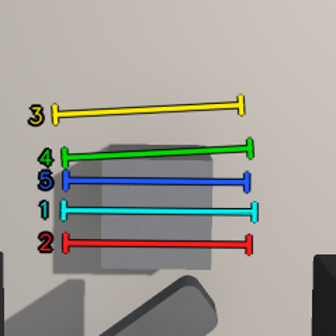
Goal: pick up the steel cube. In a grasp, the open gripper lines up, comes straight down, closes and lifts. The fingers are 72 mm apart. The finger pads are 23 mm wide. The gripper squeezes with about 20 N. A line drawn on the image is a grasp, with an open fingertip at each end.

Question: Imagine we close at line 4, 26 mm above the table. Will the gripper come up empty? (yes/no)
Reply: no
